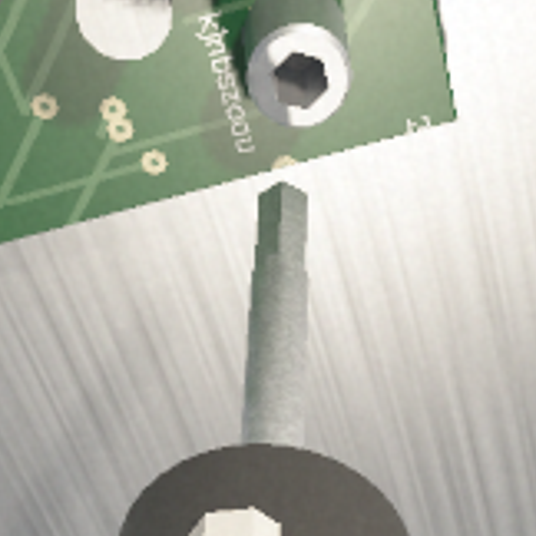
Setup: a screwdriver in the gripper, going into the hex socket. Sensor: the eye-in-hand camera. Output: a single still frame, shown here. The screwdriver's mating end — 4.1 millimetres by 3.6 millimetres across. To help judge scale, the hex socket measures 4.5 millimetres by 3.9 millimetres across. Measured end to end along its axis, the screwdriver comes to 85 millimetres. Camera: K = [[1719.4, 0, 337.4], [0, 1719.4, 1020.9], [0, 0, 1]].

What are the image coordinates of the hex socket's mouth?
[299, 80]
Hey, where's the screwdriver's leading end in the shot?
[283, 204]
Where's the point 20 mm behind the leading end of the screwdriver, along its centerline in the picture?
[275, 363]
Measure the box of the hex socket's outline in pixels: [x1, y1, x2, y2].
[270, 51, 328, 108]
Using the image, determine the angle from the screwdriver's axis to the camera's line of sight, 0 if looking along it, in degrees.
29
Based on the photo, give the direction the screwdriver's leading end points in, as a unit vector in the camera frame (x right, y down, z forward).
[0.01, -0.81, 0.58]
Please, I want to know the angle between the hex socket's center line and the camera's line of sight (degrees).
30
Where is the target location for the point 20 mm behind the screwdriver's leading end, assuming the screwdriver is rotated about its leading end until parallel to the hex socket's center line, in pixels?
[300, 382]
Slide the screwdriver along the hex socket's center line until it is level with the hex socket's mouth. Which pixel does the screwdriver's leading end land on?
[281, 179]
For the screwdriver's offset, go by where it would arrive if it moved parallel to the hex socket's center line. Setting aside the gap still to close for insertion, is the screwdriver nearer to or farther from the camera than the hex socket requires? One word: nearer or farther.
farther
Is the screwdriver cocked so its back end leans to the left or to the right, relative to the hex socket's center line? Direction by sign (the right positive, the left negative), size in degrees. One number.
-4
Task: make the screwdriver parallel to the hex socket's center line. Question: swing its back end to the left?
No
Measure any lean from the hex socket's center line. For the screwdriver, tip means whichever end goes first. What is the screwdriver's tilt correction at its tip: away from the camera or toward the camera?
The tip needs 5° toward the camera.
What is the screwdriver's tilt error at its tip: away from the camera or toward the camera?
The tip is off by 5° away from the camera.
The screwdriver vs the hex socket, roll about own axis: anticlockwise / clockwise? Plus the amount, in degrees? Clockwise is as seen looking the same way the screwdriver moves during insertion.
13° clockwise
